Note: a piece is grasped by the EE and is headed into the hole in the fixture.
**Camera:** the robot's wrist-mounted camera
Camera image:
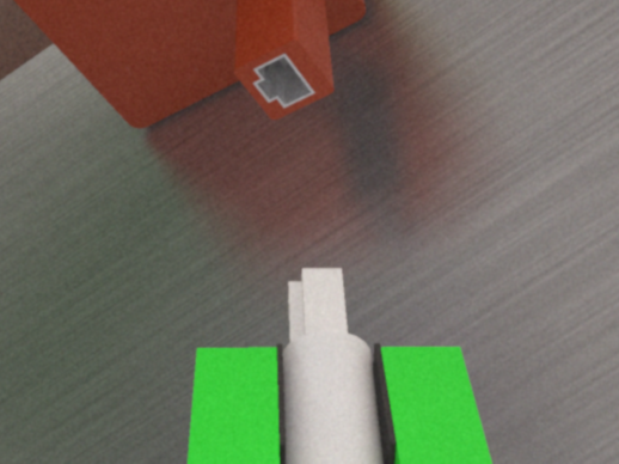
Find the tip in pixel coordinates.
(320, 290)
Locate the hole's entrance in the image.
(284, 81)
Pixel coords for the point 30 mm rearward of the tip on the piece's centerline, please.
(331, 454)
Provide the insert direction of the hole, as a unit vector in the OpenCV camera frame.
[-0.01, -0.57, 0.82]
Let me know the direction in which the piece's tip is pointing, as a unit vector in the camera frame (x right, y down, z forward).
[-0.01, -0.57, 0.82]
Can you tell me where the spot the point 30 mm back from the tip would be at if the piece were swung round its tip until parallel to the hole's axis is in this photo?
(331, 454)
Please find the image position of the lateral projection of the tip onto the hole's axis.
(292, 309)
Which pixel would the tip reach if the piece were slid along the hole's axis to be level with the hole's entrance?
(305, 63)
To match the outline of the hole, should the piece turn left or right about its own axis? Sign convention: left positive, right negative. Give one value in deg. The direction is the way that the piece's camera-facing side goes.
32
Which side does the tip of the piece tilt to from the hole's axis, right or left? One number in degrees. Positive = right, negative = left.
0
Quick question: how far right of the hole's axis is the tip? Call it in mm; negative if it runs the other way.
4.9
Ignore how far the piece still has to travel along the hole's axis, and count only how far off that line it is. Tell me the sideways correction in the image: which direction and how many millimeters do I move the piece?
Left, 4.9 mm
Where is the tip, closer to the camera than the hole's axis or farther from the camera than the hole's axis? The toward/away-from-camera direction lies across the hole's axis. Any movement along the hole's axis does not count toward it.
closer
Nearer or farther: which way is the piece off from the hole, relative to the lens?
Nearer
